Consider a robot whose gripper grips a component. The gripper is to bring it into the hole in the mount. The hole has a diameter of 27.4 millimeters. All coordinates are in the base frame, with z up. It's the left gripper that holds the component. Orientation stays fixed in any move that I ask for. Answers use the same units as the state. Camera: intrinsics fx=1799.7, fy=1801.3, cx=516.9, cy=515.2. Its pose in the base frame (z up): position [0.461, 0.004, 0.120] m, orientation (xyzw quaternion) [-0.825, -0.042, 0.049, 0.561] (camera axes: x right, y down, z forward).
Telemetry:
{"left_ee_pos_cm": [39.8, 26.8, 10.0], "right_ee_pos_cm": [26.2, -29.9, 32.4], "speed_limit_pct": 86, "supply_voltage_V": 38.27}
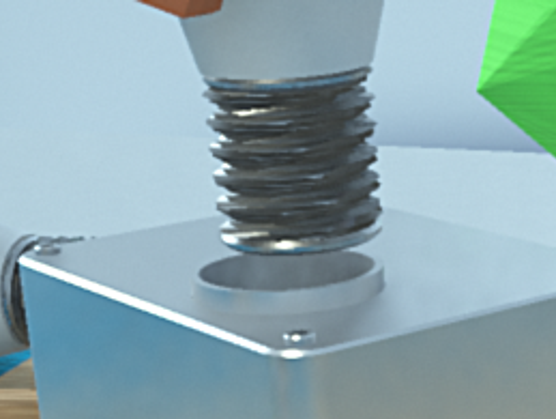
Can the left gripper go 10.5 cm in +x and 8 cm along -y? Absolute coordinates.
[50.3, 18.8, 10.0]
